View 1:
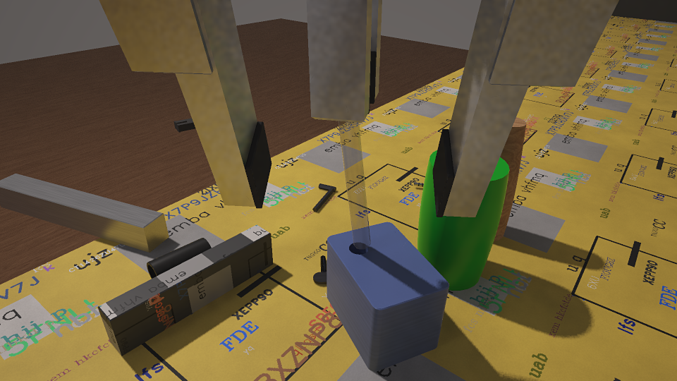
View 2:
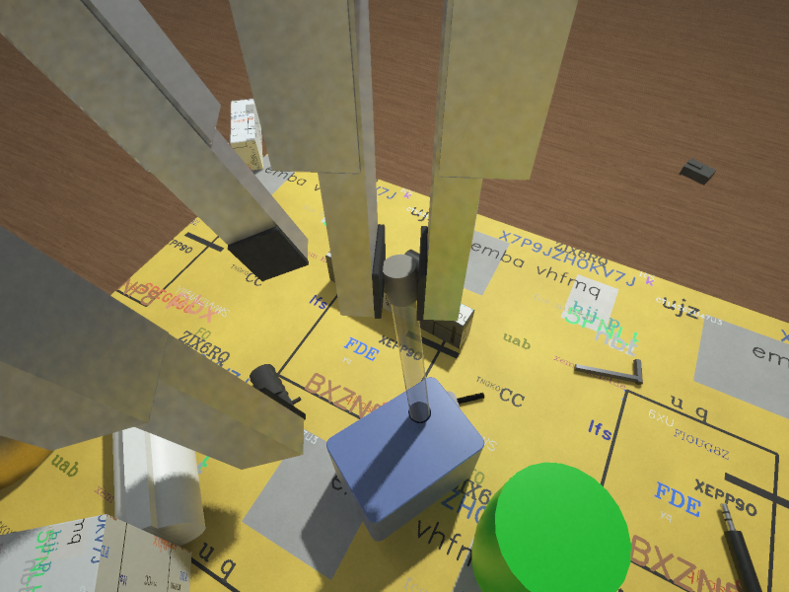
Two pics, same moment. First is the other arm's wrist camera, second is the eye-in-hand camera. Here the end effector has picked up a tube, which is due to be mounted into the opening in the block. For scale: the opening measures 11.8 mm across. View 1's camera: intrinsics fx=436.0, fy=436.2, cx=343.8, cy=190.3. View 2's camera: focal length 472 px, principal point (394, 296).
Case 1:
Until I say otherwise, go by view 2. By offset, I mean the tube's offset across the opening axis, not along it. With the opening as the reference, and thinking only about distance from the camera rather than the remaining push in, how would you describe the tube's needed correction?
Further from the camera
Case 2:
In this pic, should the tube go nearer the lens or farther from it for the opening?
Farther
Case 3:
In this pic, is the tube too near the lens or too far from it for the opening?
Too near
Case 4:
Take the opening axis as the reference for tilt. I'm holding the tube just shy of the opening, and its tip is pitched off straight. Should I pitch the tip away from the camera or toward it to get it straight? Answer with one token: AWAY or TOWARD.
AWAY
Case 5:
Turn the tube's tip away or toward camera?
away
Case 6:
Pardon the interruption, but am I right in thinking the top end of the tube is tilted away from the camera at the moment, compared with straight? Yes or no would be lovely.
Yes
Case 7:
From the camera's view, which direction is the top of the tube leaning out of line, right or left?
Left
